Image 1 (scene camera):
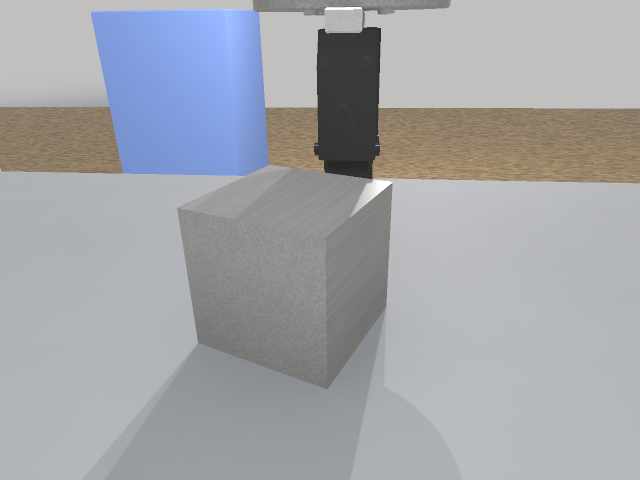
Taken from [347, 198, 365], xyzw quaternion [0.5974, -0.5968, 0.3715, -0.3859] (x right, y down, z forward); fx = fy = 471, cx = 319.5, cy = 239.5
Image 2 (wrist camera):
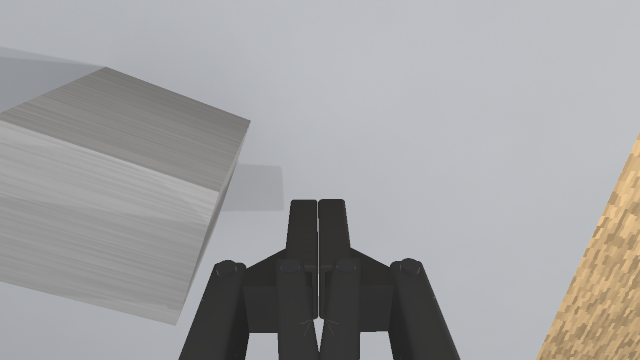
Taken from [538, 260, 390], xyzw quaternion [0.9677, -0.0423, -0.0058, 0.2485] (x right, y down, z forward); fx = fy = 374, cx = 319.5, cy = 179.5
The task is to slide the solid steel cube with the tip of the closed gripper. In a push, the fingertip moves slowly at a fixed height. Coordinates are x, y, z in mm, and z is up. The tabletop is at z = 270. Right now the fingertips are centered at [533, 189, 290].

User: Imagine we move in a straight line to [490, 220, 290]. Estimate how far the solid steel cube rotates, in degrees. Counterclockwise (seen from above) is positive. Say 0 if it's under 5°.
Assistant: 29

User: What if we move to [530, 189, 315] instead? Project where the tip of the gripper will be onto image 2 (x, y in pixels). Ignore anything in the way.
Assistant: [306, 277]

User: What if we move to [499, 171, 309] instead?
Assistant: [212, 313]

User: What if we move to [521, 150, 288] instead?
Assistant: [294, 306]

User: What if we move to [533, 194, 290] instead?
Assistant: [316, 209]

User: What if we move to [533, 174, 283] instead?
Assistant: [321, 247]

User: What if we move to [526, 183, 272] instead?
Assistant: [301, 209]
